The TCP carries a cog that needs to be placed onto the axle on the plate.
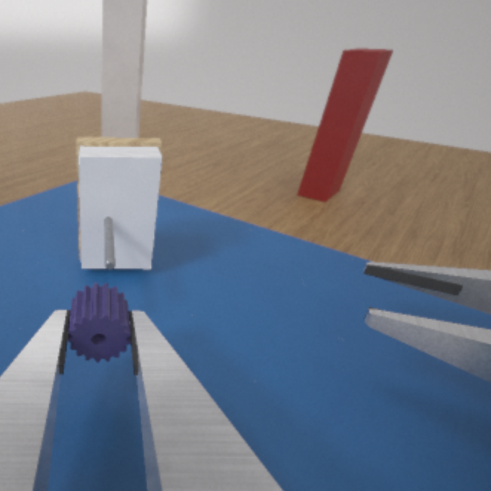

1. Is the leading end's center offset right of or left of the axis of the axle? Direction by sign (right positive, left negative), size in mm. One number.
-5.4
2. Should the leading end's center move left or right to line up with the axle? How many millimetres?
Right, 5.4 mm
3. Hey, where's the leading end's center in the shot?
(99, 306)
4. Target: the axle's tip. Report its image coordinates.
(110, 266)
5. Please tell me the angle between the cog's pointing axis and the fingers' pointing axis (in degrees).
5°
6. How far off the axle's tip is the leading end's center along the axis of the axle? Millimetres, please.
32.9 mm
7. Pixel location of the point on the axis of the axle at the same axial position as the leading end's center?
(111, 305)
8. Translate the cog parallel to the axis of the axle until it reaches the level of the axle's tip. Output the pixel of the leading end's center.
(99, 266)
